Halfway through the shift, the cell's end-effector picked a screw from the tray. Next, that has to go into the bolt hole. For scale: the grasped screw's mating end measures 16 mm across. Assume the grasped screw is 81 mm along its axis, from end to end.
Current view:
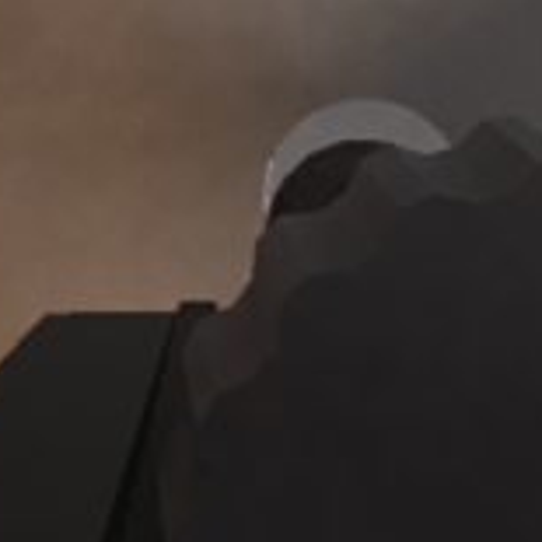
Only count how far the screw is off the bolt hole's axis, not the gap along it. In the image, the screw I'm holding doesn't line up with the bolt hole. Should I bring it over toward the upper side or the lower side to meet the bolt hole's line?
upper
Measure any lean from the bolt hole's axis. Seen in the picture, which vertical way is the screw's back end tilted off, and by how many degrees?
Up, 3°
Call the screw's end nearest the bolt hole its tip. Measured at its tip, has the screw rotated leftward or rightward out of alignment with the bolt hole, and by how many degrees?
Leftward, 12°
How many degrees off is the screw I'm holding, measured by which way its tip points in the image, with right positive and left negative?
-12°
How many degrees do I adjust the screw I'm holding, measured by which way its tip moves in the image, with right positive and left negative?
12°
